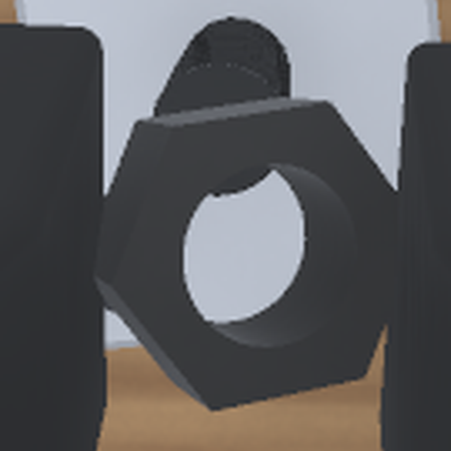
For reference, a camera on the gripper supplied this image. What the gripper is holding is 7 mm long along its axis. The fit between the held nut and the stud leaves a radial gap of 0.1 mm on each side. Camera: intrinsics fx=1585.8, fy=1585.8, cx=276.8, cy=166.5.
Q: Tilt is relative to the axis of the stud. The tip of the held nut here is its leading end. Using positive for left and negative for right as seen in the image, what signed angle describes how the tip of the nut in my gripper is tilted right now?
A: 20°

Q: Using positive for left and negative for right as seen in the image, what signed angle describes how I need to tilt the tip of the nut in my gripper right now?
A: -20°

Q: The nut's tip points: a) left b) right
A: a

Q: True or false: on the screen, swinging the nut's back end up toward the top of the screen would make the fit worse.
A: True

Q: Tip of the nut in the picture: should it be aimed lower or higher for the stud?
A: higher

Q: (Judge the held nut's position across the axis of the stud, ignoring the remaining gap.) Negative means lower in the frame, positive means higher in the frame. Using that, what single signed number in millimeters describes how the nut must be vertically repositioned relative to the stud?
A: +2.6 mm

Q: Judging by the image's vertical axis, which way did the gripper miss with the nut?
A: Down

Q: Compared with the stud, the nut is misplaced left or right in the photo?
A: Right
